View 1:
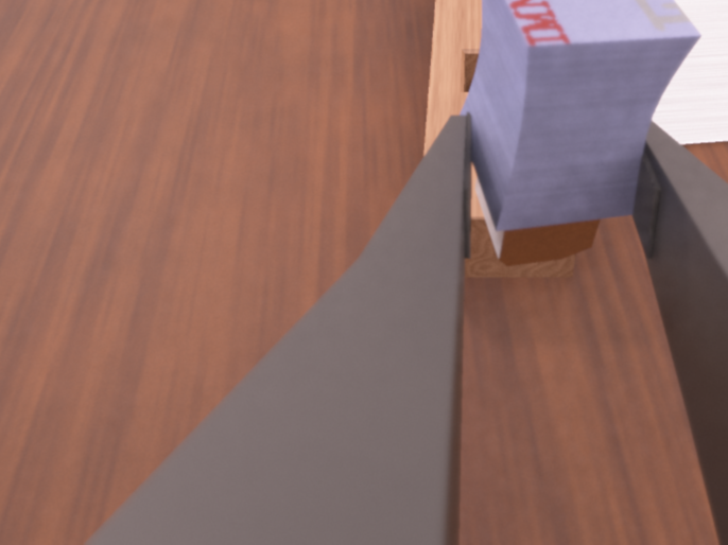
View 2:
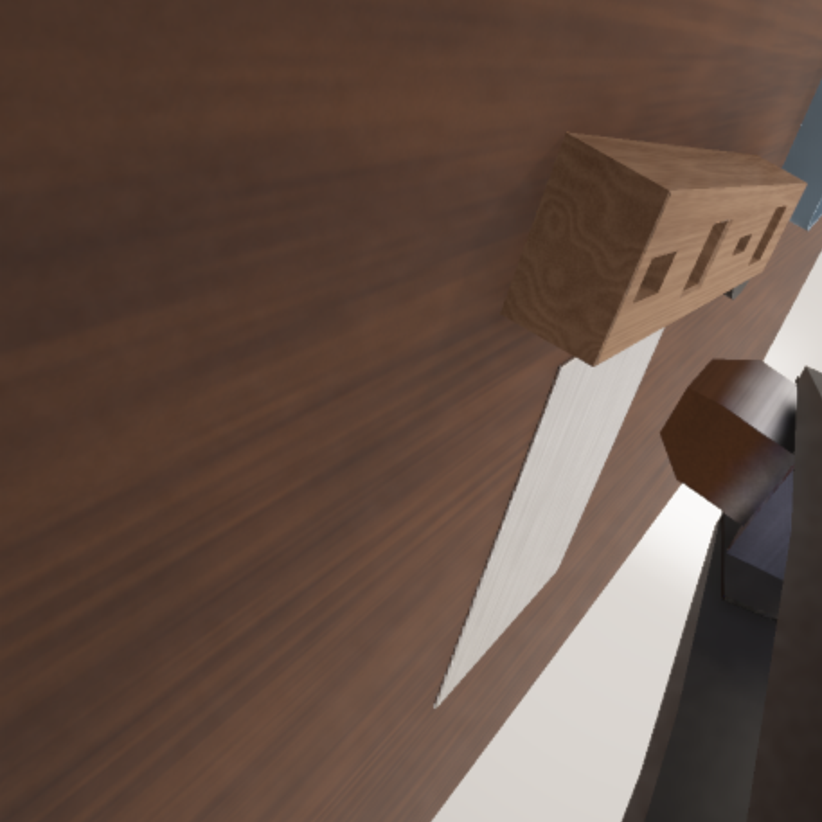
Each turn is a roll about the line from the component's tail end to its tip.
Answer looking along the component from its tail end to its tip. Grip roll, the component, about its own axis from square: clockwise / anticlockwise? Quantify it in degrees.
anticlockwise, 13.9°
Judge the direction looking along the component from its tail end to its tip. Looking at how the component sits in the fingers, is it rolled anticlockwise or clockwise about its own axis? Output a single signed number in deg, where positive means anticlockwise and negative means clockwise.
13.9
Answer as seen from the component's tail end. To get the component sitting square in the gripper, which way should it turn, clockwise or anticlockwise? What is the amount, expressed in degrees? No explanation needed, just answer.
clockwise, 13.9°
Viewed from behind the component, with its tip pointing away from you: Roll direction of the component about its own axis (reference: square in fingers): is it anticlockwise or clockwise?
anticlockwise
